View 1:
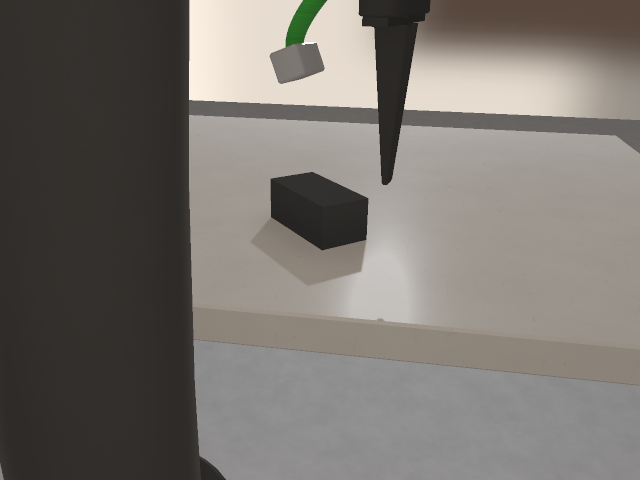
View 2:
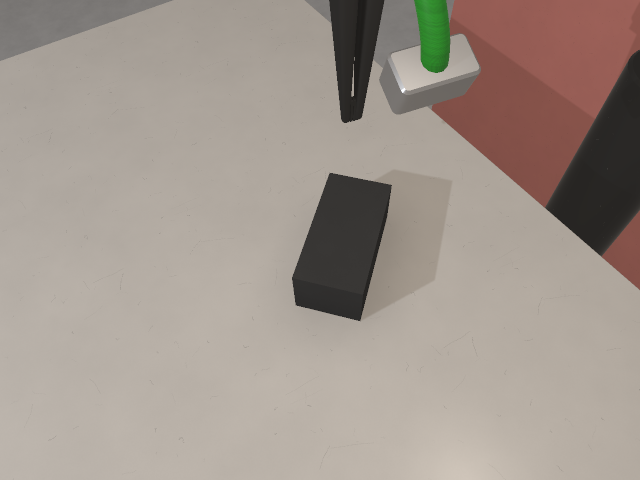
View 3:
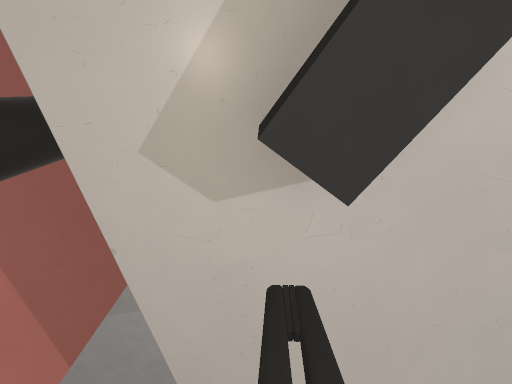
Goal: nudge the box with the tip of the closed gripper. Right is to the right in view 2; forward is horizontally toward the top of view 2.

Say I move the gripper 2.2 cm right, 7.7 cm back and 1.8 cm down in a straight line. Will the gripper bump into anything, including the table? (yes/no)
no
